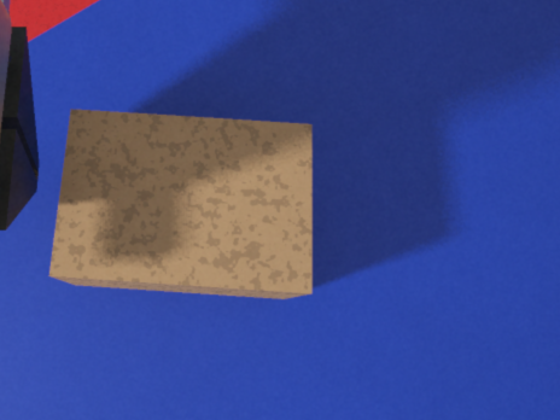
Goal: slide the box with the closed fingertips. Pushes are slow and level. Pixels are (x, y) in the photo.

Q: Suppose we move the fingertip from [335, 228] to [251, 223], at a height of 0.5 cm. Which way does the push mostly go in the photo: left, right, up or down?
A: left

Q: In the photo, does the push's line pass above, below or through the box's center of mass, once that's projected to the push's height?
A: Through it

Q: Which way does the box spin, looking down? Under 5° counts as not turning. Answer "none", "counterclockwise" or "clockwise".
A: none
